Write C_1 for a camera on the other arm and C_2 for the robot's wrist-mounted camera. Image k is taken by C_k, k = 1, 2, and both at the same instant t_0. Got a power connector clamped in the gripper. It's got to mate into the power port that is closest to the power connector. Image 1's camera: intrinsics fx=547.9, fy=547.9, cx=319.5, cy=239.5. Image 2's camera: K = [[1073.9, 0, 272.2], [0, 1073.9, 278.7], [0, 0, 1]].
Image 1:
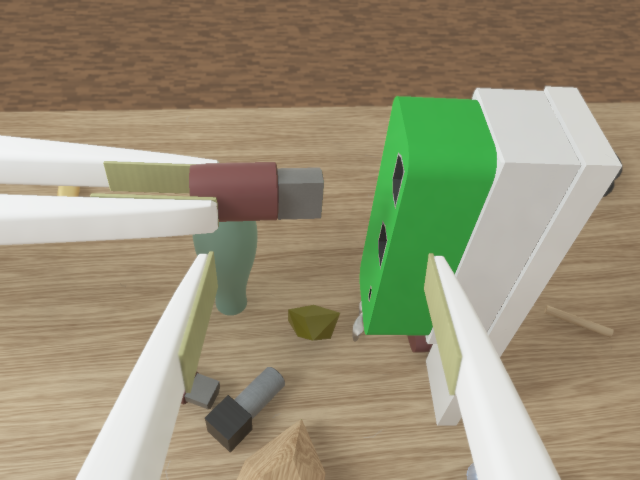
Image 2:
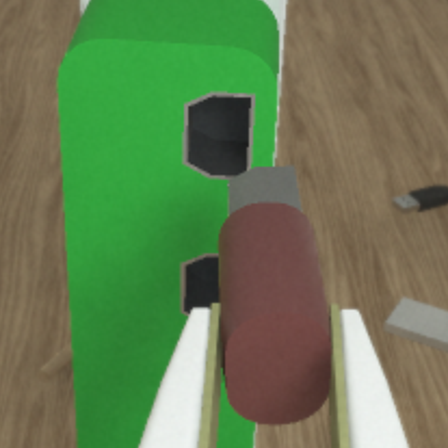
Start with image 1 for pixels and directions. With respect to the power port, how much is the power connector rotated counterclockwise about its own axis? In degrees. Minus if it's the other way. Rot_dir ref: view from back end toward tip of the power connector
3

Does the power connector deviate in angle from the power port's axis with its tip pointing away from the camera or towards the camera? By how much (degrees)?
away, 3°

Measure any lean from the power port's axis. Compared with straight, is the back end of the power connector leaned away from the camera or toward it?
Toward the camera

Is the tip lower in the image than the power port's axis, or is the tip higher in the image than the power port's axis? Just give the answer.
lower

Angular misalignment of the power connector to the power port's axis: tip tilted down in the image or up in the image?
up

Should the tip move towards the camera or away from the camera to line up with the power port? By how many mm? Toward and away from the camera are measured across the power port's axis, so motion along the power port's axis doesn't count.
away, 8.0 mm
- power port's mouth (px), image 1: [397, 178]
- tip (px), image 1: [321, 190]
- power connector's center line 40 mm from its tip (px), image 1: [216, 192]
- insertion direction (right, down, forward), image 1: [1.00, 0.02, 0.07]
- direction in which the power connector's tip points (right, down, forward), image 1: [0.99, -0.03, 0.12]
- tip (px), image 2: [260, 208]
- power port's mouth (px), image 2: [218, 136]
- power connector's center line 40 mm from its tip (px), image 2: [274, 335]
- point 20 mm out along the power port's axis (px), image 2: [212, 181]
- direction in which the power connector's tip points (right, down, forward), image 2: [-0.06, -0.57, 0.82]
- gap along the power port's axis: 31.5 mm
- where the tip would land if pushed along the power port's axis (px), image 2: [263, 134]
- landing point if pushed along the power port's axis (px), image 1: [401, 192]
